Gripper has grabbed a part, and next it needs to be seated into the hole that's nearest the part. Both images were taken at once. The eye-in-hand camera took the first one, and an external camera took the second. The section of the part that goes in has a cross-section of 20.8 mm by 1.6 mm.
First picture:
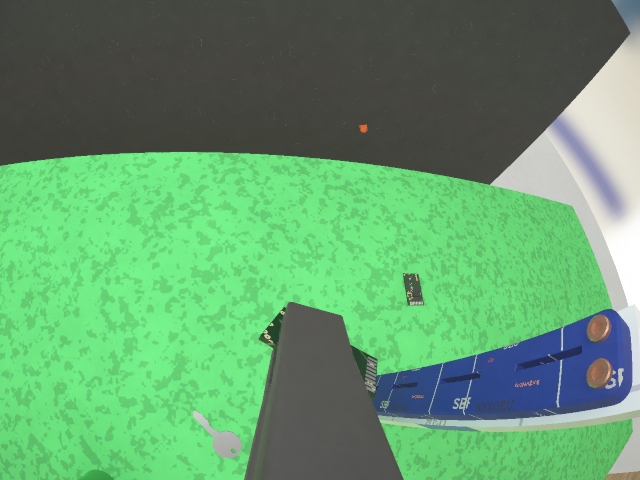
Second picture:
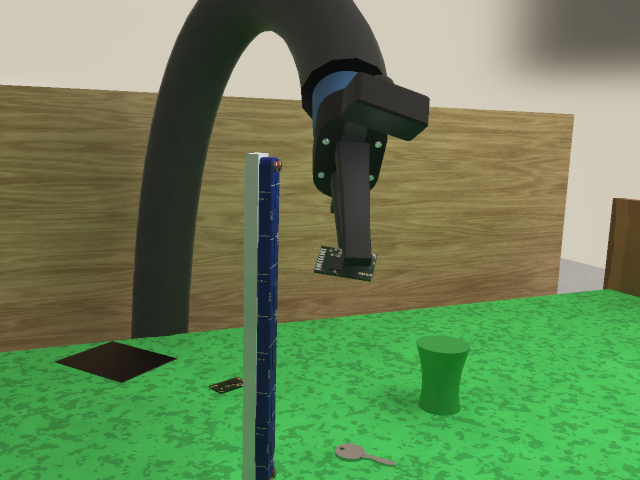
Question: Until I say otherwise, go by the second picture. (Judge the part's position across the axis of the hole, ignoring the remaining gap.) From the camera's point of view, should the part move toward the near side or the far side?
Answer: Toward the near side.
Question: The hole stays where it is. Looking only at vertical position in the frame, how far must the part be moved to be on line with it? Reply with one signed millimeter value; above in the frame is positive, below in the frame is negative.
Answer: +5 mm
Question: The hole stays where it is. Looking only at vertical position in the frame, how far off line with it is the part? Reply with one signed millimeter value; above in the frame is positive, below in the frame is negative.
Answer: -5 mm
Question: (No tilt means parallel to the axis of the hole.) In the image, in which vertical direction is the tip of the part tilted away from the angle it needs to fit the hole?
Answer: Up
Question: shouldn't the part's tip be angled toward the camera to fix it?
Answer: yes
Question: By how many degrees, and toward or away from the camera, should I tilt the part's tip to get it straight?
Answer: 3 degrees, toward the camera.
